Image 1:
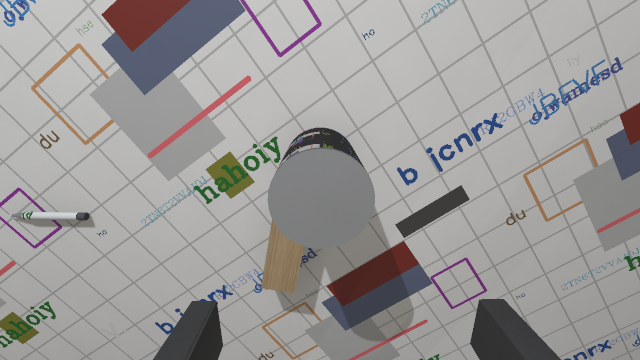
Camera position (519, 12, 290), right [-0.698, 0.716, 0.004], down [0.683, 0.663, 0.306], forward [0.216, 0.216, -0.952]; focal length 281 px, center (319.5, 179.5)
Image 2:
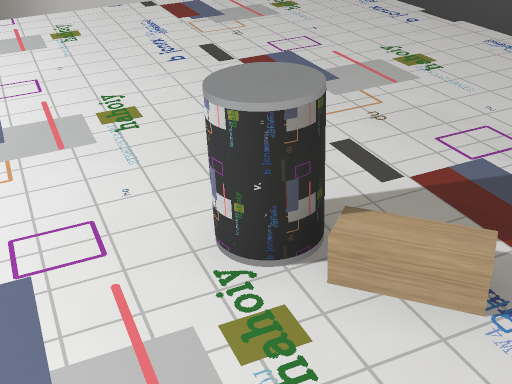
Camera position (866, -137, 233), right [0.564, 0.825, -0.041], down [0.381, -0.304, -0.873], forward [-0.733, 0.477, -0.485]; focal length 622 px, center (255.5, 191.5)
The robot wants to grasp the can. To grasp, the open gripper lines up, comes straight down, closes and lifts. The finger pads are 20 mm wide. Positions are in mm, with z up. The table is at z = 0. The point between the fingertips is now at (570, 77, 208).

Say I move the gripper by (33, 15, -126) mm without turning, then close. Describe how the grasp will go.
It slips out as the fingers close.

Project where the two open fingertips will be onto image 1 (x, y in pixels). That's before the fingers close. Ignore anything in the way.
(260, 236) and (372, 235)

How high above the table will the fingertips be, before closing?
82 mm

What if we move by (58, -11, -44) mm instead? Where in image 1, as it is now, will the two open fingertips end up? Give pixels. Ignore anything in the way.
(166, 309) and (334, 307)
